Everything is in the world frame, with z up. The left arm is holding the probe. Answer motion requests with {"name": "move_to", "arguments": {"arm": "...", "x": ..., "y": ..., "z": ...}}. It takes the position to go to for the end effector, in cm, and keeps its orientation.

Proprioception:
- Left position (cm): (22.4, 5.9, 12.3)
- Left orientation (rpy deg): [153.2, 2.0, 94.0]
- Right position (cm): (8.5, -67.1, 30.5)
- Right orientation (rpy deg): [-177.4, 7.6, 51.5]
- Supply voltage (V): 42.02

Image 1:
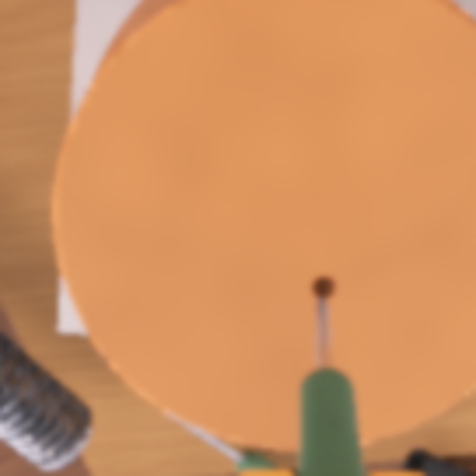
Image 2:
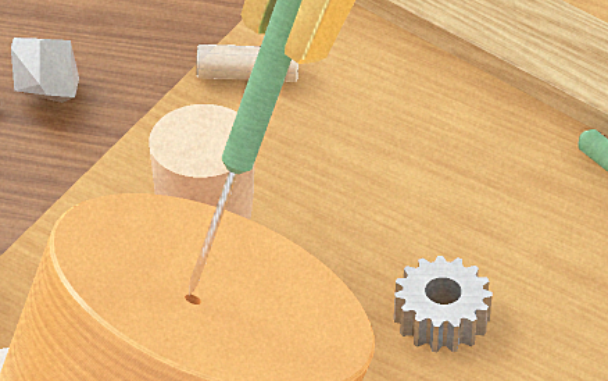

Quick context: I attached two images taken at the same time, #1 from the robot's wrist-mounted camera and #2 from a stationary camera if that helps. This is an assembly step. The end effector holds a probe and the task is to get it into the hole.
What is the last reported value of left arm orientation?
[153.2, 2.0, 94.0]
